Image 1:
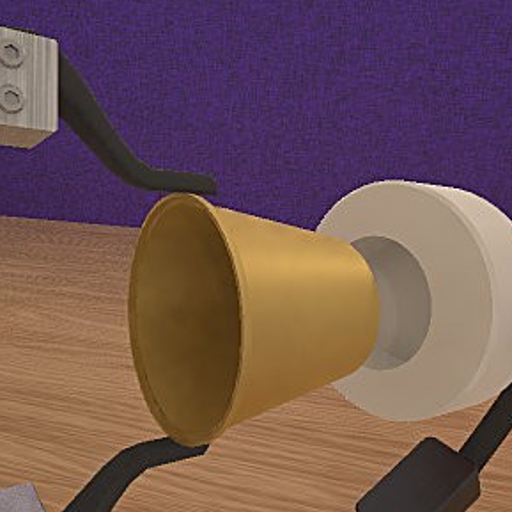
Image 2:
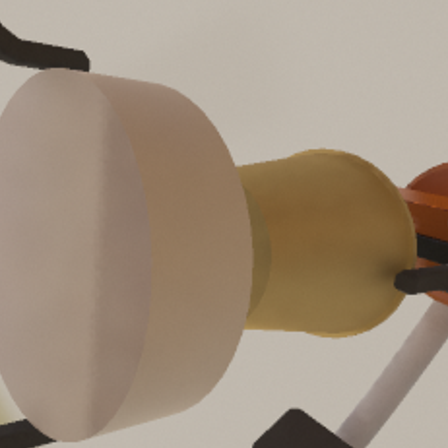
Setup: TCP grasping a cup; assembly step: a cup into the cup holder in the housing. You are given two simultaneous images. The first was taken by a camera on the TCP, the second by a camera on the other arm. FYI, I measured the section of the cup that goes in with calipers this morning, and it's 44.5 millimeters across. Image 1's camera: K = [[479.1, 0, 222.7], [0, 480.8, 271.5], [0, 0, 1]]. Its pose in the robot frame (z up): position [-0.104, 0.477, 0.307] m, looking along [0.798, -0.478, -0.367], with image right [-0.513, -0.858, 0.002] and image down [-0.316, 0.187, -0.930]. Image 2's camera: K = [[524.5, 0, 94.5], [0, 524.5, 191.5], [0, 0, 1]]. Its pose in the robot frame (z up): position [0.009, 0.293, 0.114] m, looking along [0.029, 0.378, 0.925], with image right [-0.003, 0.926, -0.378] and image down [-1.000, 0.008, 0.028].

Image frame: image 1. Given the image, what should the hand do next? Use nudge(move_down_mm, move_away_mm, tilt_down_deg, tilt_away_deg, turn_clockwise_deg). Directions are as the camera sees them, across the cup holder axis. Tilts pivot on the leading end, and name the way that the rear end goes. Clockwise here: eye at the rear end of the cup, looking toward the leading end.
nudge(-0.2, 4.5, 0, 0, 0)
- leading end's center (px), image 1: [322, 306]
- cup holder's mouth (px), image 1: [371, 302]
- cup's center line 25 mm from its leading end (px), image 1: [259, 311]
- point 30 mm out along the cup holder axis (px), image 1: [308, 307]
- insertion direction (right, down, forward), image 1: [0.84, -0.01, 0.54]
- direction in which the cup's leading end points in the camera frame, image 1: [0.84, -0.01, 0.54]
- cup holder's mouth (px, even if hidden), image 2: [132, 237]
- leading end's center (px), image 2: [207, 248]
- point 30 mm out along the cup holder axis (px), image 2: [216, 234]
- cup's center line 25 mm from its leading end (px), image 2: [265, 245]
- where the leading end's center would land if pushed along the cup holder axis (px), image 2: [129, 253]
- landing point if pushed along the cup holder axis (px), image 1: [381, 302]
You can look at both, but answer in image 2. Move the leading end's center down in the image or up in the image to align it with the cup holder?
up
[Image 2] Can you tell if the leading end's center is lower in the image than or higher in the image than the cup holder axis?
lower
